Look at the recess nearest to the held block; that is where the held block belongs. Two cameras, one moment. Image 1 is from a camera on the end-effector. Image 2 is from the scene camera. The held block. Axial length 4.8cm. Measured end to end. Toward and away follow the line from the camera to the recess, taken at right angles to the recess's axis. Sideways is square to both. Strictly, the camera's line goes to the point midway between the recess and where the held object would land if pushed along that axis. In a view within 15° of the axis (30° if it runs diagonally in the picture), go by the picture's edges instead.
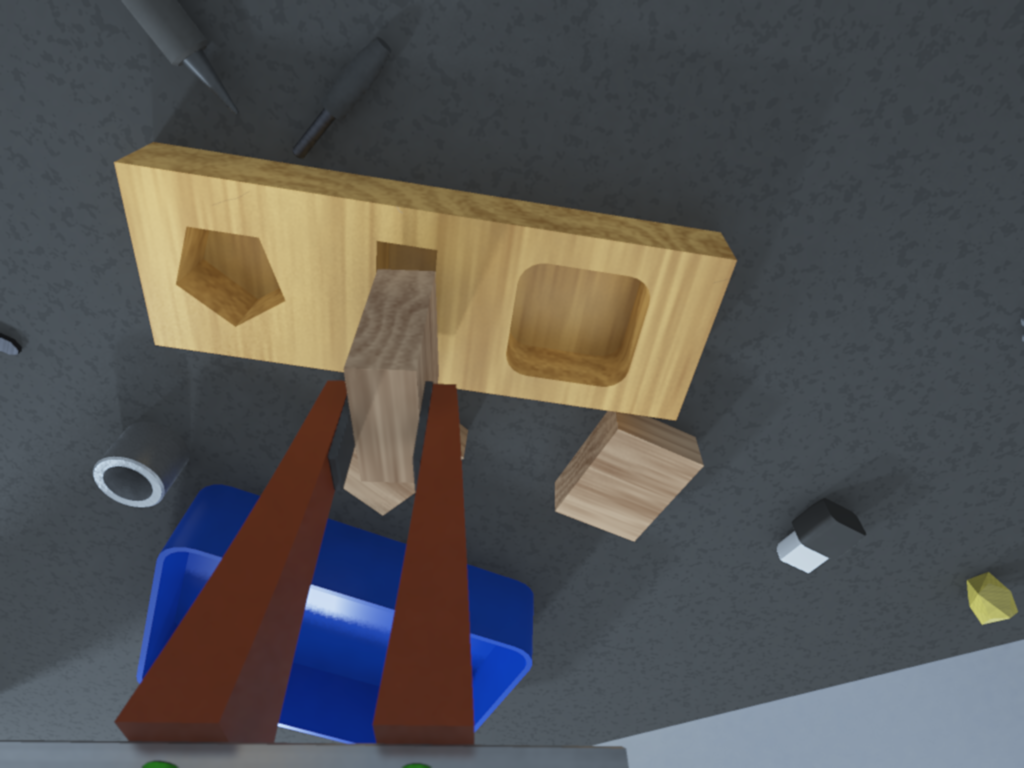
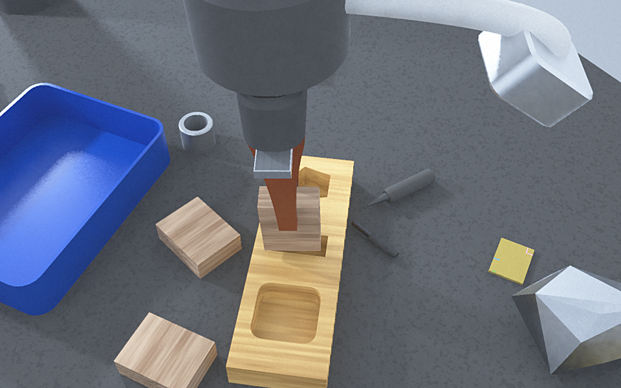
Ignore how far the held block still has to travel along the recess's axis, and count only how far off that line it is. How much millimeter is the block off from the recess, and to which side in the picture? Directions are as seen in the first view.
4.0 mm to the right
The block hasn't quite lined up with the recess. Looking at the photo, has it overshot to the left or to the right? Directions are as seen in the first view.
It has overshot to the right.
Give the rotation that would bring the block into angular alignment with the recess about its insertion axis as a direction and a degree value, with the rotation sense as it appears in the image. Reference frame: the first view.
clockwise 5.7 deg
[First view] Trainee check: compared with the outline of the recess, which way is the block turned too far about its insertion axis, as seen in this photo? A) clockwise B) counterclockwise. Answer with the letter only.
B
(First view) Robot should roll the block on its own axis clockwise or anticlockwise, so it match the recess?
clockwise
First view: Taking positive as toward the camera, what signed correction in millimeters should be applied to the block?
+2.4 mm
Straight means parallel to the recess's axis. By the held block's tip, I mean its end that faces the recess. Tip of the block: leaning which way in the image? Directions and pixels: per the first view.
Left
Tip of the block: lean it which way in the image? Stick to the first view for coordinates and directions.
Right
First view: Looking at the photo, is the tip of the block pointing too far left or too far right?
It's pointing too far left.
